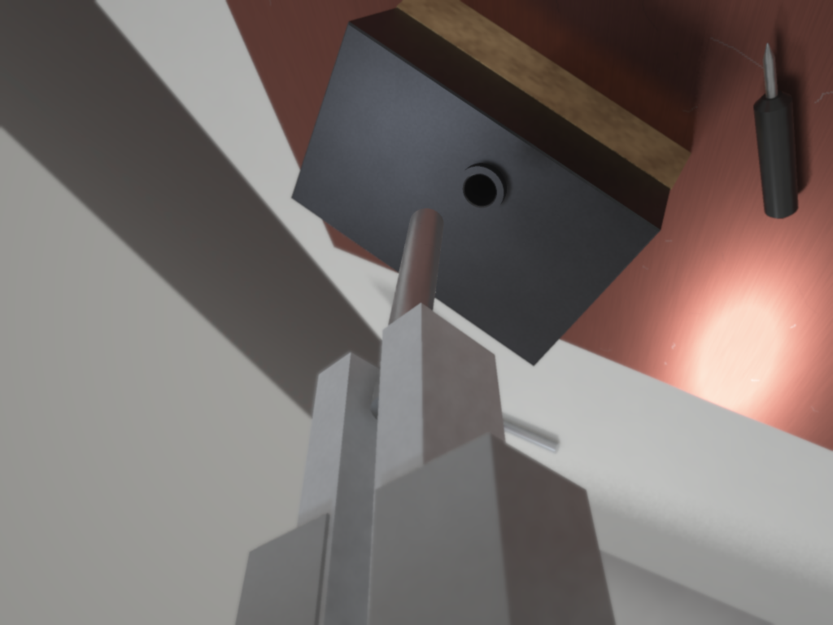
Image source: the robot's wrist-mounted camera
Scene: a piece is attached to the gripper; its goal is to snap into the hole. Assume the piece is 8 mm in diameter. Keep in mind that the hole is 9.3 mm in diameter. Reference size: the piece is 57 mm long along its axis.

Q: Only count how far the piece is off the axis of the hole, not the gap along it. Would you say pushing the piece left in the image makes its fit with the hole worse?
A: Yes

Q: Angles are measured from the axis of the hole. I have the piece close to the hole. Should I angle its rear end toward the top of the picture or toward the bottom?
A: Top

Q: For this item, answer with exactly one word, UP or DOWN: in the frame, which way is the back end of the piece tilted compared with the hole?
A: DOWN

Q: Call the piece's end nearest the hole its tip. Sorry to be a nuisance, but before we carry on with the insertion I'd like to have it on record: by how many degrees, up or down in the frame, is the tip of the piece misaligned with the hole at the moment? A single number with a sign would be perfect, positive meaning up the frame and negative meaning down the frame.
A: +6°

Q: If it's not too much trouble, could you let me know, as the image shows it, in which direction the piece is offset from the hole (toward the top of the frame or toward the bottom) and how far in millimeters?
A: Toward the top of the frame, 3 mm

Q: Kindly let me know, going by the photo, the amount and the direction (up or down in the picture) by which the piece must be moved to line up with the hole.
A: Down, 3 mm

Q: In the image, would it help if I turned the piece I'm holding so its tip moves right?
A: Yes
